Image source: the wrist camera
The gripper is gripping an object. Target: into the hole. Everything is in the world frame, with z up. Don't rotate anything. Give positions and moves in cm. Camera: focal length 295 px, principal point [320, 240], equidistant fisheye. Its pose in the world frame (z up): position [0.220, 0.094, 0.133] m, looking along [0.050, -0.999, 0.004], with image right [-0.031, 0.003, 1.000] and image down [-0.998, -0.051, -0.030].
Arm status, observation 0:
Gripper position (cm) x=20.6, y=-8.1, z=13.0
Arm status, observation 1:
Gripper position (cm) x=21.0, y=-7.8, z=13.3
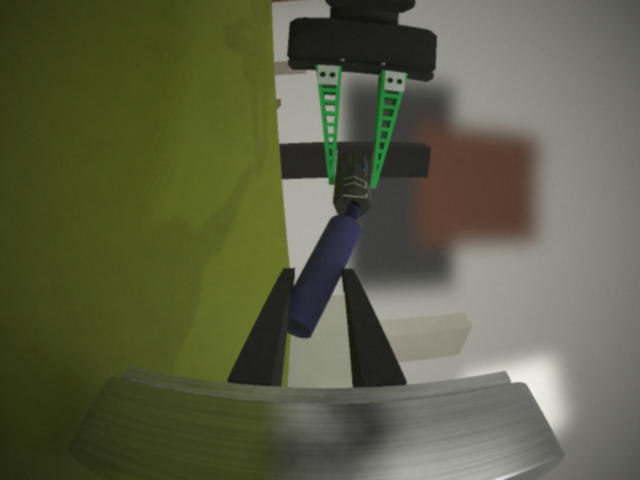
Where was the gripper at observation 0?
x=20.6, y=-8.1, z=13.0
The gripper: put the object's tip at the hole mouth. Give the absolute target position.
x=21.8, y=-11.1, z=13.7
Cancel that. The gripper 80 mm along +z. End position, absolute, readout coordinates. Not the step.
x=21.0, y=-7.8, z=21.3
